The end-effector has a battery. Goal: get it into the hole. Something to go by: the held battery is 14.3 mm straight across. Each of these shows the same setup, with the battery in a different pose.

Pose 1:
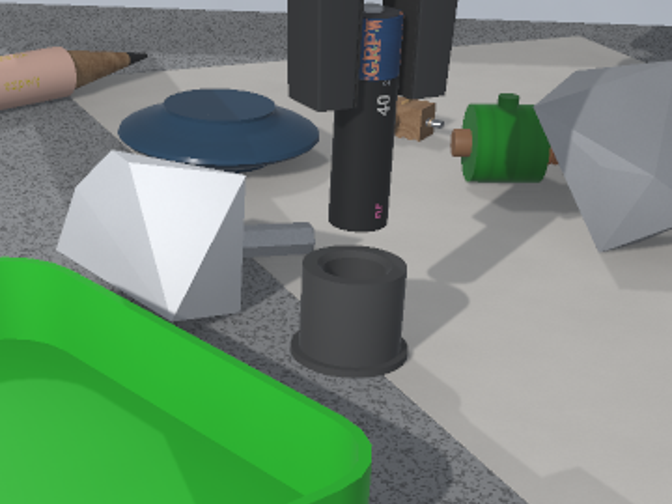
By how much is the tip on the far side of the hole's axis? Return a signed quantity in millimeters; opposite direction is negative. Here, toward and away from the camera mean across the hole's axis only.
0

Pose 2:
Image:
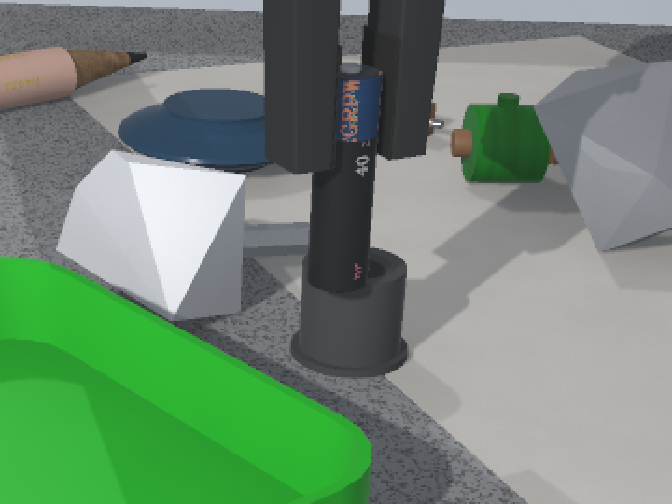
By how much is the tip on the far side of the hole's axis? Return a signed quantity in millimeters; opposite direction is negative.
-13

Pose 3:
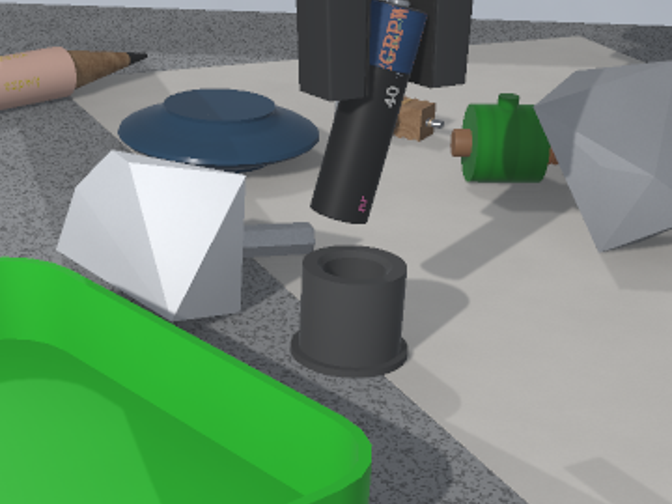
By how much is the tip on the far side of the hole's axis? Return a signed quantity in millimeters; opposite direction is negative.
-2

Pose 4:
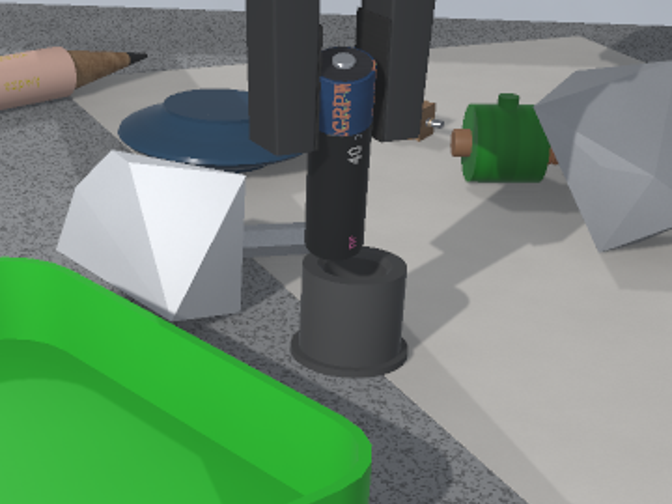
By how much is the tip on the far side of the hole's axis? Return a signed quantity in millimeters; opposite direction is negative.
-2
